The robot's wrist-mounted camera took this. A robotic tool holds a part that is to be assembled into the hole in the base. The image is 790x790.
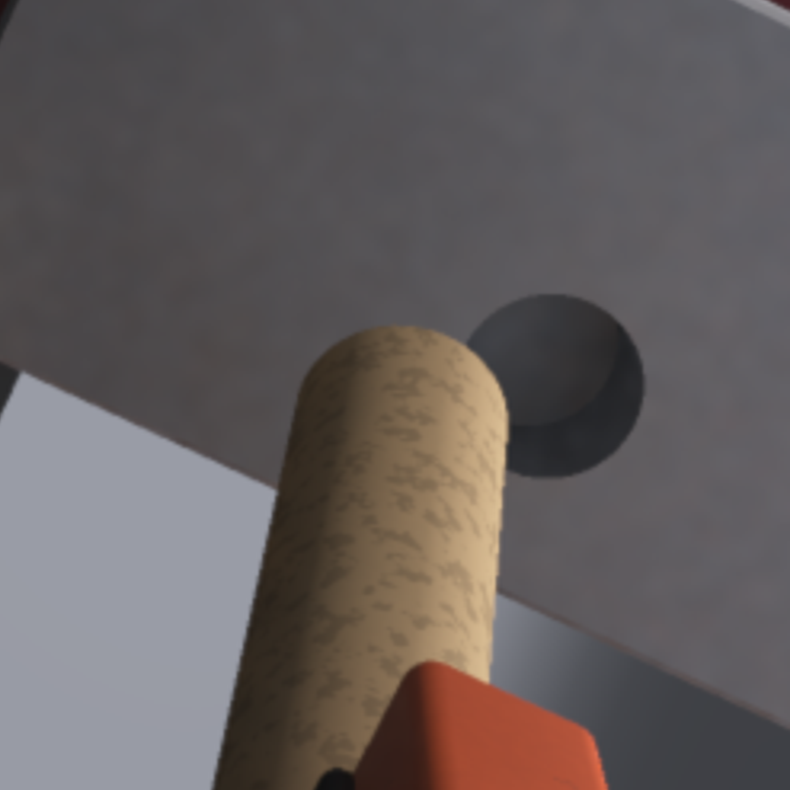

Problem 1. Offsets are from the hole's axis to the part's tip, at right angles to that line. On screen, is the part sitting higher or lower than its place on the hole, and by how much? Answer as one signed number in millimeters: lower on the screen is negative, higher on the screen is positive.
+7 mm

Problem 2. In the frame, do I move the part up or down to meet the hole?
down

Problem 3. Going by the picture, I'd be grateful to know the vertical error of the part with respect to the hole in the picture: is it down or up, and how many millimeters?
Up, 7 mm

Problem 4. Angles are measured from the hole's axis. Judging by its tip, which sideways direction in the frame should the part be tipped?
Left

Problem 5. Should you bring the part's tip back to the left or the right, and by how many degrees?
The left, 6°

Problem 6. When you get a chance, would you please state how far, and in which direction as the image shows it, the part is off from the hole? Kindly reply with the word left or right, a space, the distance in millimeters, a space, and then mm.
left 15 mm

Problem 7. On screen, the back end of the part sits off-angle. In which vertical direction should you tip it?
Up

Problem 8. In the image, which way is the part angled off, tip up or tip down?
Tip up

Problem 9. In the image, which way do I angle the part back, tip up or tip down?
Tip down
